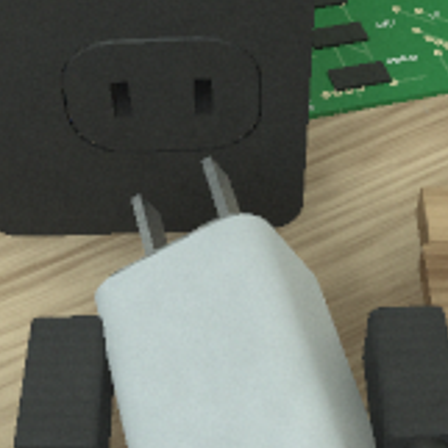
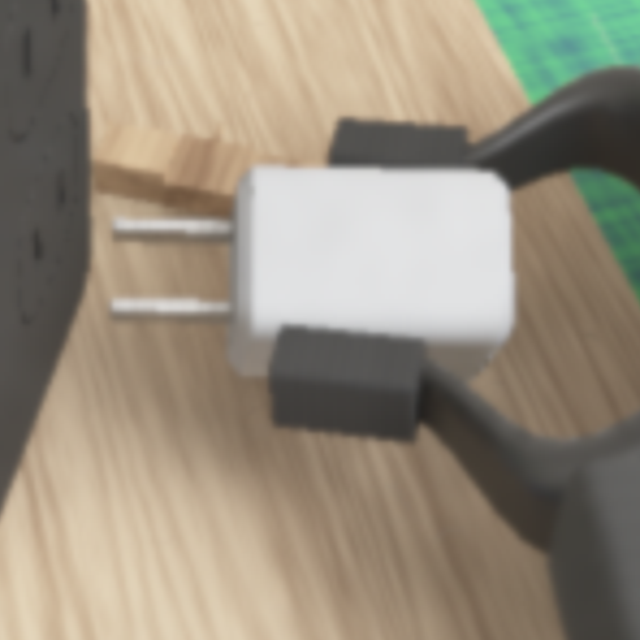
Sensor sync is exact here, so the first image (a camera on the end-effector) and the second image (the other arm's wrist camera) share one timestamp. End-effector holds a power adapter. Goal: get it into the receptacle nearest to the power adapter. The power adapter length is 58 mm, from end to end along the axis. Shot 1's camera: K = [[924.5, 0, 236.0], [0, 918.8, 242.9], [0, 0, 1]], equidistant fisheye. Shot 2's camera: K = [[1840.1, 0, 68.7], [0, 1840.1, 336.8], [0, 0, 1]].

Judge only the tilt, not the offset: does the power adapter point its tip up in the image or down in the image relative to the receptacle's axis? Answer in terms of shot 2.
down
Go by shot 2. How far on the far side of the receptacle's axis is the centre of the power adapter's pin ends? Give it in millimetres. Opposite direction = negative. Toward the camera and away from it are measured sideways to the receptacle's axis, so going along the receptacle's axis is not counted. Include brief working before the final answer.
Shot 2: tip at (110, 270), receptacle at (49, 219)
Shot 1: tip at (179, 185), receptacle at (162, 98)
Let g be the gap along the axis, d the offset away from shot 2's camera, and s the offset downward in shot 2
s ≈ 5.9 mm
In shot 2 it looks 10.5 mm out along the axis: 0.98 g + 0.22 d = 10.5
In shot 1 it looks 3.3 mm across the axis (right is positive): 0.77 d - 0.64 s = 3.3
Solving: g = 8.7 mm, d = 9.2 mm
Final answer: 9.2
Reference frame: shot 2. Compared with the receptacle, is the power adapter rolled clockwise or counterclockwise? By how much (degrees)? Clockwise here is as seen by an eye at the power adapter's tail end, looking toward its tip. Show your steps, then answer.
Across its tip, its midline runs from (109, 315) to (112, 226)
Matched to the receptacle, that would run from (109, 304) to (111, 237)
So it's rolled about 25° counterclockwise
Final answer: counterclockwise, 25 deg
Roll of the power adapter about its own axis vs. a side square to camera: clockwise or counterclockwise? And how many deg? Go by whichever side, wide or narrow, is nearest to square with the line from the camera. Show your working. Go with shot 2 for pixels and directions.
Across its tip, its midline runs from (109, 315) to (112, 226)
Square to the camera, that would run from (109, 317) to (112, 223)
So it's rolled about 19° clockwise
Final answer: clockwise, 19 deg
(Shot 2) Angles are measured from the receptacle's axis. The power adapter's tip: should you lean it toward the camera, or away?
away
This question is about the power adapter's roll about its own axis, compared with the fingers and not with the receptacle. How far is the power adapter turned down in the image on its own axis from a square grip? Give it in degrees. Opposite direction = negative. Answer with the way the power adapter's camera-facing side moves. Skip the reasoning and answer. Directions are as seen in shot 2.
25
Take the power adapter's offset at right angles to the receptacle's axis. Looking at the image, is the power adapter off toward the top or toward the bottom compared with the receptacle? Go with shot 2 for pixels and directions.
It's off toward the bottom of the image.
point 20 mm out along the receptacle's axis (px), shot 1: (158, 197)
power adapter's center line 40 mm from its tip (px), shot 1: (246, 409)
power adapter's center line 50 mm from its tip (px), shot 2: (443, 278)
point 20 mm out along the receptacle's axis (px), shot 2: (181, 242)
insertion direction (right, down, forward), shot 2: [-0.96, -0.18, 0.20]
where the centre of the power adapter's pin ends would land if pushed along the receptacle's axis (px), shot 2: (55, 260)
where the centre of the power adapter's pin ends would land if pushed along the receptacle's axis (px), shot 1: (180, 145)
